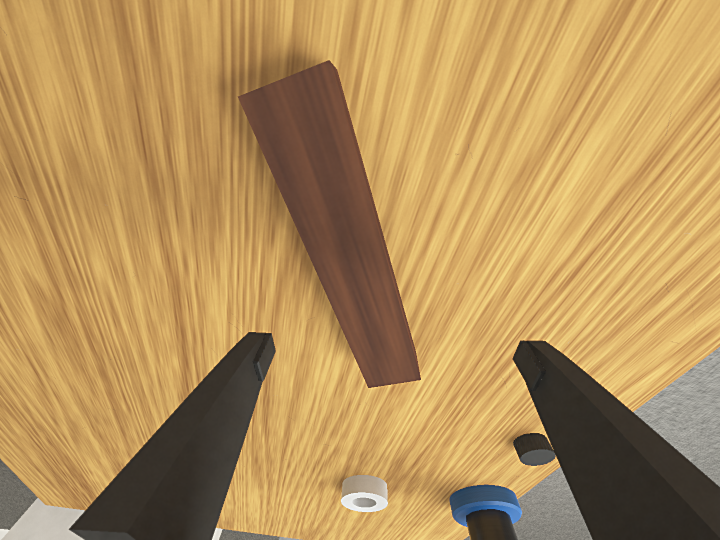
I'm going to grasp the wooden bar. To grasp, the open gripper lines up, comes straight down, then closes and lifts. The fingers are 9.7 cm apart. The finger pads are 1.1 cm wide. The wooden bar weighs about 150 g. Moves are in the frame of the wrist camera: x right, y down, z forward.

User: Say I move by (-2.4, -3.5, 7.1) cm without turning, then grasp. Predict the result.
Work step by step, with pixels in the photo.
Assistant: Open fingertips: (273, 262) and (416, 265)
Their height above the table: 0.8 cm
Way in: clear.
The fingers overlap it by 2.0 cm from their tips.
Width at the pads: 4.7 cm
Once gripped, the pads press on it about 15° from head-on.
Weight: about 150 g
Center of mass: (356, 266), 0.2 cm horizontally from the middle of where it's gripped
The pads can hold that.
Answer: It's held firmly, and lifts cleanly.

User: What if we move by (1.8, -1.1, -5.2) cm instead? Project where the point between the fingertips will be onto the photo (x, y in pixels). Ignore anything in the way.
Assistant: (509, 364)

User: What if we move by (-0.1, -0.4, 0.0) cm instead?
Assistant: (389, 336)

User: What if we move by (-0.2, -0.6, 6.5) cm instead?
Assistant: (377, 307)
